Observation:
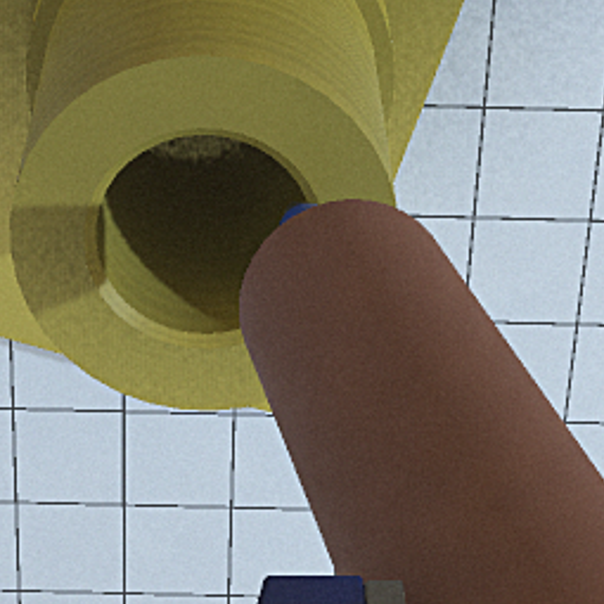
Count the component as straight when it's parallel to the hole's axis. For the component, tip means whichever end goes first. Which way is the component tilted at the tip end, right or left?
Left
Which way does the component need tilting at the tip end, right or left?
Right
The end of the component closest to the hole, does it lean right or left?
It leans left.
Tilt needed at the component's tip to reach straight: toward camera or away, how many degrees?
Toward, 6°
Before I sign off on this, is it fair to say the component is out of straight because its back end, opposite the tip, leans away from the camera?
No
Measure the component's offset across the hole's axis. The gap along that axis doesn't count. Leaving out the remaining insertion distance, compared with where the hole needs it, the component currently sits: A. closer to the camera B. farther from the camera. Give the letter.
A
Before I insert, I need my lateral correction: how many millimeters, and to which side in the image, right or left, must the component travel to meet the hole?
8 mm, left
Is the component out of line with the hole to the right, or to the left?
right
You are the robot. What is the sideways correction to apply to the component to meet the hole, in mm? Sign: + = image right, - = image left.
-8 mm
